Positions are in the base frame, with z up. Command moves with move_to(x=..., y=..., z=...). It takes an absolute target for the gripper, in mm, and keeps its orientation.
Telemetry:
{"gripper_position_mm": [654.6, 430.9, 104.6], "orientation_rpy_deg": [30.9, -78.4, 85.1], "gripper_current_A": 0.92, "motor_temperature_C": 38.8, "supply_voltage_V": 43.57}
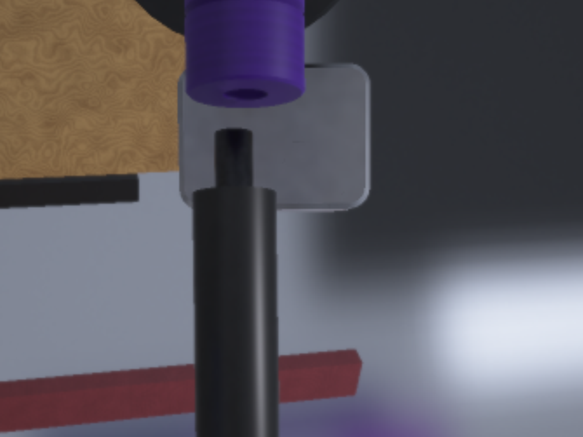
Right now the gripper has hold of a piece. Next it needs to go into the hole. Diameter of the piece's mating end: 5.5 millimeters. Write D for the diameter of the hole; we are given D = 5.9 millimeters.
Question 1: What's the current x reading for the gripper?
654.6 mm
